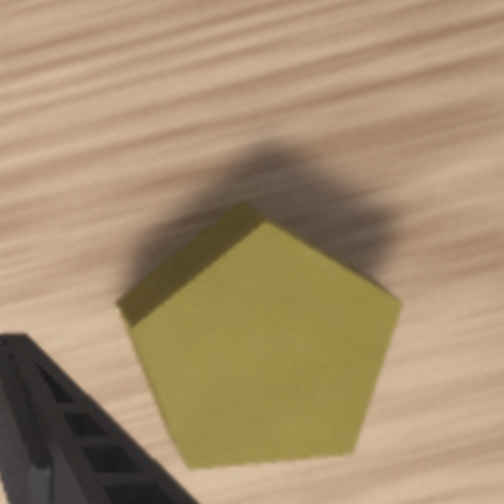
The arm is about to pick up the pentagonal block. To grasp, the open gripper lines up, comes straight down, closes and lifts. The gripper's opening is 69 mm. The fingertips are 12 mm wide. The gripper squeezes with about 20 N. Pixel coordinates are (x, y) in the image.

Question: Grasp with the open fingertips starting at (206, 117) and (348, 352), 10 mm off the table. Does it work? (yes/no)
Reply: no
